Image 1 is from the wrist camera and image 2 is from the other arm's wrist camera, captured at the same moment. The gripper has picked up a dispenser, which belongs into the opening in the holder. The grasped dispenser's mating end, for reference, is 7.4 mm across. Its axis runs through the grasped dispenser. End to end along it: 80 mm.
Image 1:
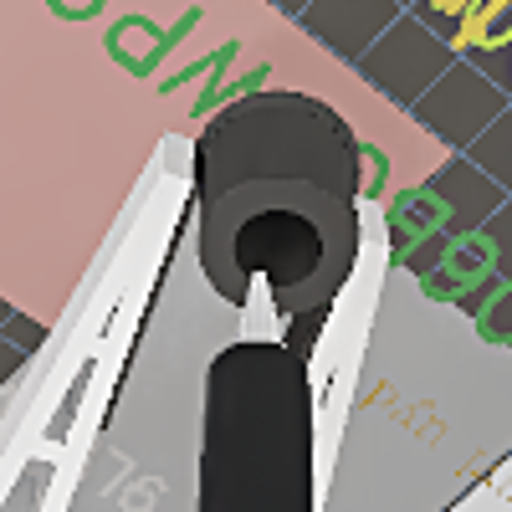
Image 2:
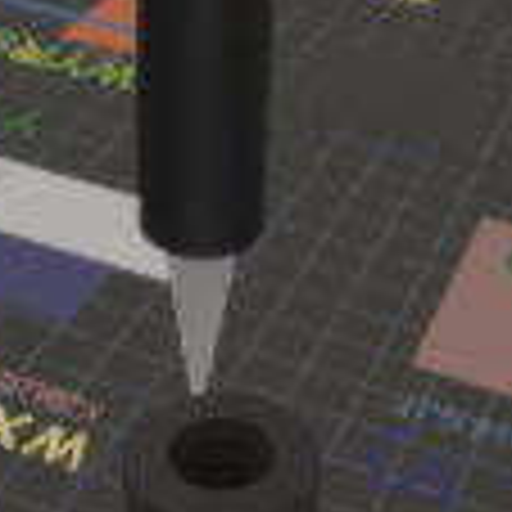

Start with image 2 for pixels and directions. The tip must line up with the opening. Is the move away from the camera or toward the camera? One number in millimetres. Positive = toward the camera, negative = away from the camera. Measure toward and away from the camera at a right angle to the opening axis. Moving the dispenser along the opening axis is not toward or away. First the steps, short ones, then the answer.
Image 2: tip at (198, 389), opening at (222, 452)
Image 1: tip at (259, 276), opening at (277, 248)
Let g be the gap along the axis, d the offset away from image 2's camera, and s the offset to the right in image 2
s ≈ -2.4 mm
In image 2 it looks 6.2 mm out along the axis: 0.76 g + 0.65 d + 0.01 s = 6.2
In image 1 it looks 3.4 mm out along the axis: 0.49 g - 0.81 d + 0.3 s = 3.4
Solving: g = 8.3 mm, d = -0.1 mm
So: -0.1

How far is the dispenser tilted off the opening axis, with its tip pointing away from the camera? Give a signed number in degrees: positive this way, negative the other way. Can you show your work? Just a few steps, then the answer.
If it were straight, the dispenser would be seen about 52° from end-on
It's seen about 48° from end-on
Its rear end leans 52 - 48 = 4° toward the camera, so its tip points away from the camera
So: 4

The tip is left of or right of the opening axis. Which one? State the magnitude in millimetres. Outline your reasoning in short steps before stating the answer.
Tip at (198, 389), opening at (222, 452)
Gap along the axis ≈ 8.3 mm
Pushed straight in, it lands at (198, 453)
Its miss has a component of 23.3 px left
Scale that way ≈ 9.78 px/mm
Offset = 23.3 / 9.78 = 2.4 mm
So: left, 2.4 mm
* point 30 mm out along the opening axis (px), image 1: (278, 382)
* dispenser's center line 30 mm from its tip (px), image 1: (257, 435)
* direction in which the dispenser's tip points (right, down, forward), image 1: [0.01, -0.48, 0.88]
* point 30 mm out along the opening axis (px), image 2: (222, 204)
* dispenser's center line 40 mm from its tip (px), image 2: (204, 40)
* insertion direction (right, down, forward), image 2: [0.00, 0.88, 0.47]
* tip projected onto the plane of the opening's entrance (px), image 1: (260, 243)

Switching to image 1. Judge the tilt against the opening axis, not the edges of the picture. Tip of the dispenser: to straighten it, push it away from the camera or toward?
Away

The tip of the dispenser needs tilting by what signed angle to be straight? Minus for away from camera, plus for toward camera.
-4°
